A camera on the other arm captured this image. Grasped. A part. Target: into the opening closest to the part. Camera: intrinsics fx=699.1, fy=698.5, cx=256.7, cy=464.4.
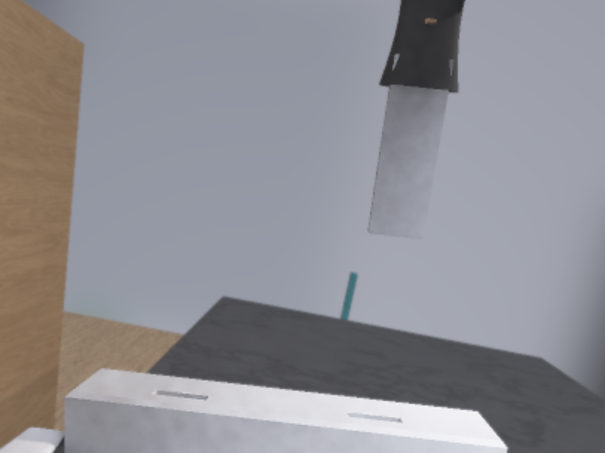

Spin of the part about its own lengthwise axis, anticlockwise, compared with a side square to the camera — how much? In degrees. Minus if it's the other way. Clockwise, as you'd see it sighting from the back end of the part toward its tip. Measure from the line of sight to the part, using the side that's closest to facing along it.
7

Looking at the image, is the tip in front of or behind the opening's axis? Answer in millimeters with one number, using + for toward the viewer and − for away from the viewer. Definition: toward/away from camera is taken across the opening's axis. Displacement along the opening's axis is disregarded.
3.3

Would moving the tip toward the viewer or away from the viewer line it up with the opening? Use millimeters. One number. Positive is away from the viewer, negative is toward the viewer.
3.3

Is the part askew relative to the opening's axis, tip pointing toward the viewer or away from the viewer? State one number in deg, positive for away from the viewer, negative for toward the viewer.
0

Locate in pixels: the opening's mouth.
(374, 416)

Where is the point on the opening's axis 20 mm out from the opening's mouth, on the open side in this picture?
(399, 265)

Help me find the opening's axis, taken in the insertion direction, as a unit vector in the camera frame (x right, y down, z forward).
[-0.10, 0.93, 0.35]

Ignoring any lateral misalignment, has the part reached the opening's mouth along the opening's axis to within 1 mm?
no

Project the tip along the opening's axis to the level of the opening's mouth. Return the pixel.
(364, 422)

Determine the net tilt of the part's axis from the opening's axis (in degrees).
0
